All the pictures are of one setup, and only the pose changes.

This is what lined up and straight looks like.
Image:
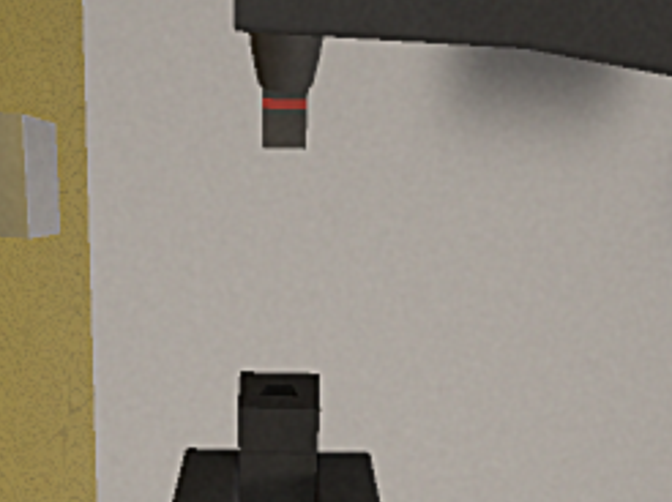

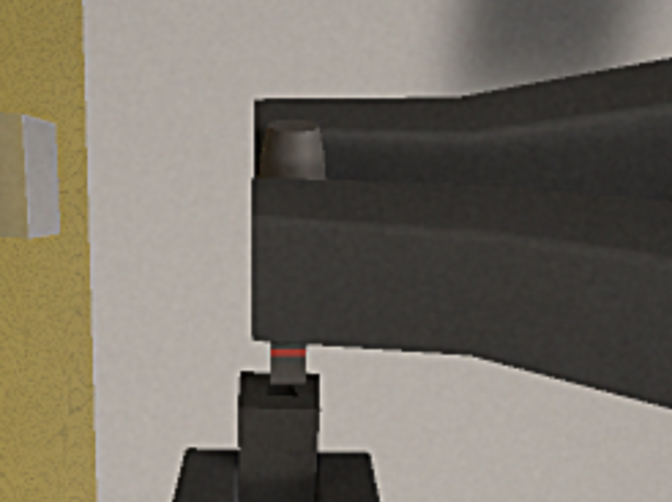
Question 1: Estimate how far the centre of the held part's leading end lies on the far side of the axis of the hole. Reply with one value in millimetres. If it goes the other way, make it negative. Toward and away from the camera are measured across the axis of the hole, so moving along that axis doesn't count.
-1.1
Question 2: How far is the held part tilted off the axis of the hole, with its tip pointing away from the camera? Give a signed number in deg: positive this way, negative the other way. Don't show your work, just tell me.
-7
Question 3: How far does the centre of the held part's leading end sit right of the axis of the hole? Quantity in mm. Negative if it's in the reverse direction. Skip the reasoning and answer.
1.0
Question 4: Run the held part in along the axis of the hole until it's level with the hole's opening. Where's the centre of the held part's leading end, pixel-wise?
(287, 395)
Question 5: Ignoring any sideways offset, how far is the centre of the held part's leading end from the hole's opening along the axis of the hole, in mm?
2.4 mm

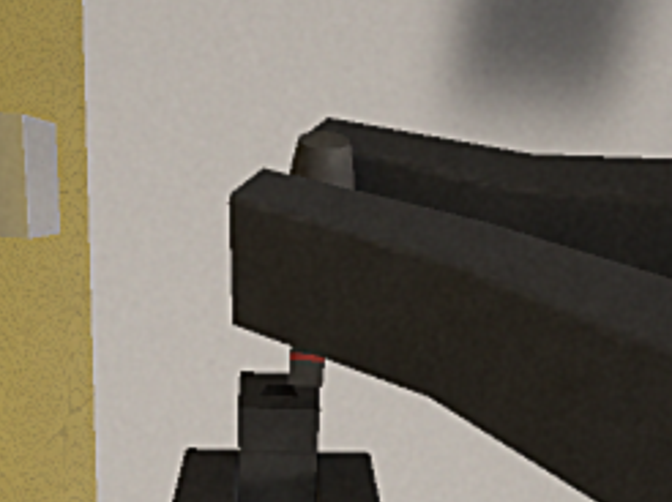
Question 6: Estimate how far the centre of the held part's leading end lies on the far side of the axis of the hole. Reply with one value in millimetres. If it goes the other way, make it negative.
-0.2
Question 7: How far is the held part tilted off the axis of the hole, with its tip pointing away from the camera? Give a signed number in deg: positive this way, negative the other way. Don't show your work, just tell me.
-2
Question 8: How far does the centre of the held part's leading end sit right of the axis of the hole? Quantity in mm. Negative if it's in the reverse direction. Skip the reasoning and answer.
3.2
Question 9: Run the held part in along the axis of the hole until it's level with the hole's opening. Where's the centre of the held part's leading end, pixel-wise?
(304, 392)
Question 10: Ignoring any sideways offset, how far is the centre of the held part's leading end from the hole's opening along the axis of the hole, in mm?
1.6 mm

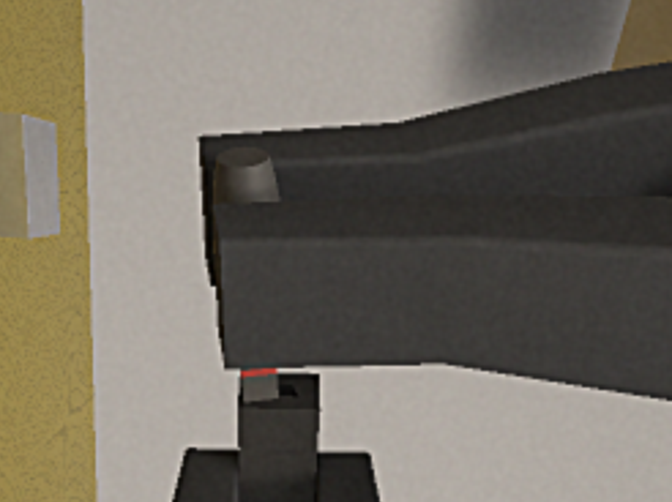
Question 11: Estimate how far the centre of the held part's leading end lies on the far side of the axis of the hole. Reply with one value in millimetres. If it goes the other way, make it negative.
-2.2
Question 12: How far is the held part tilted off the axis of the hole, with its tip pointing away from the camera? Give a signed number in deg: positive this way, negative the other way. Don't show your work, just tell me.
-1
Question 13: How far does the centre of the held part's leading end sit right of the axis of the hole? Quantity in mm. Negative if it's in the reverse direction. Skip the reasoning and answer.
-2.4
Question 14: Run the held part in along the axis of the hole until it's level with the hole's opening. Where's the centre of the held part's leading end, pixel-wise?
(260, 401)
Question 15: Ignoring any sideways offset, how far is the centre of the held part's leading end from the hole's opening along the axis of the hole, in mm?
0.8 mm

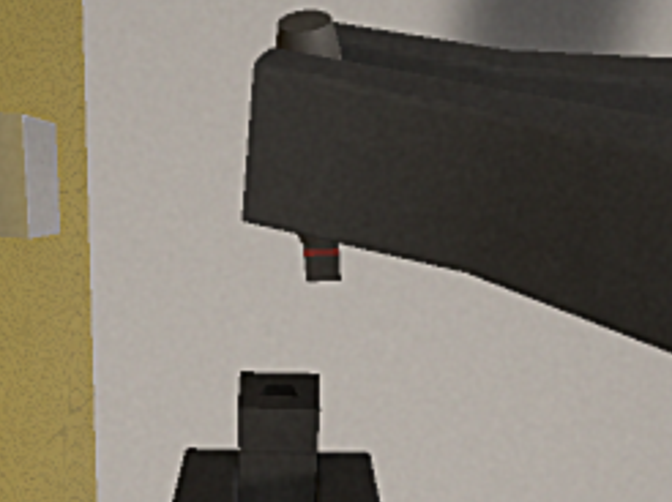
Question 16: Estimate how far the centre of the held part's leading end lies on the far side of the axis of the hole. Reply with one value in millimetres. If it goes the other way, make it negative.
8.1
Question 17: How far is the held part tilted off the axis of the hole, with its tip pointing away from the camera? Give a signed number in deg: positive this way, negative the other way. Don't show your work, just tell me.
6
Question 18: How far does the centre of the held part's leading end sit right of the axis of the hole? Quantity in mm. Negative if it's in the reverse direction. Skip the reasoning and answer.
4.9
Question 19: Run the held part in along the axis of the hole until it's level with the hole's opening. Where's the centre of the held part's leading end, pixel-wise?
(319, 354)
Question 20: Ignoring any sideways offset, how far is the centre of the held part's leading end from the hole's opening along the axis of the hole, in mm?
11.3 mm

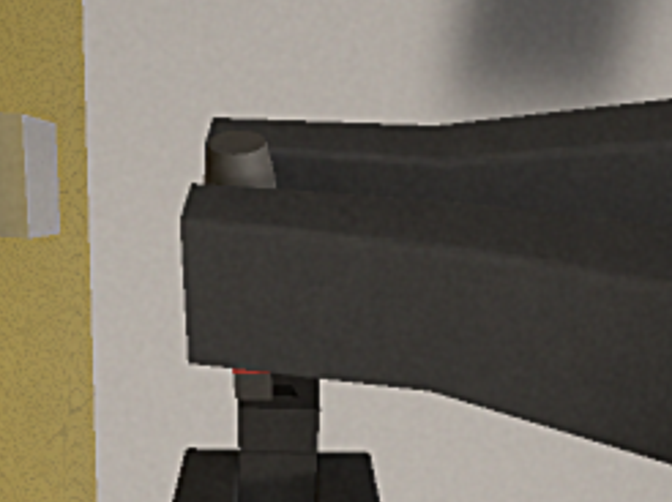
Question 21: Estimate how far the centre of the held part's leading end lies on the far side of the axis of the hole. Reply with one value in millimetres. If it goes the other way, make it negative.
-6.7
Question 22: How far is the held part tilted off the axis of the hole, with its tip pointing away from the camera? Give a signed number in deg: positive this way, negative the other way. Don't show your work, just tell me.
2
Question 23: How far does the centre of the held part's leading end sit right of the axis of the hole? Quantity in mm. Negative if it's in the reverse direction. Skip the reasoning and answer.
-3.0
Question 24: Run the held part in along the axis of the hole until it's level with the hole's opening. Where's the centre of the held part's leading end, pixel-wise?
(254, 424)
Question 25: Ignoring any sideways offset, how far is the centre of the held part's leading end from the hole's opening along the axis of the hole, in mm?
4.5 mm
